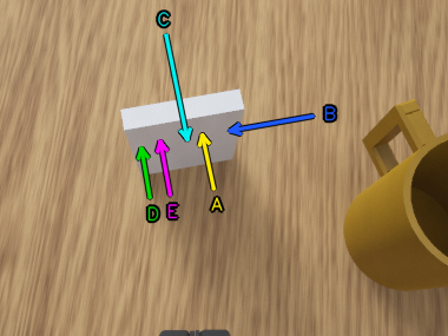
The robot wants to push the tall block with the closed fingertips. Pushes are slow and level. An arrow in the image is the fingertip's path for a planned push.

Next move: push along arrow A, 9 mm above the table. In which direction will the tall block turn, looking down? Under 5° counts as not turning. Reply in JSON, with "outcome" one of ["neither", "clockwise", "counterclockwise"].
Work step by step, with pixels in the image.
The push goes from (213, 188) to (202, 135).
In the image, it goes mostly up.
The center of mass is at (184, 137). Projected to the push's height, it's at (185, 154).
The push's line passes right of the center of mass.
Pushing up, right of the center of mass, turns it counterclockwise.
Answer: {"outcome": "counterclockwise"}
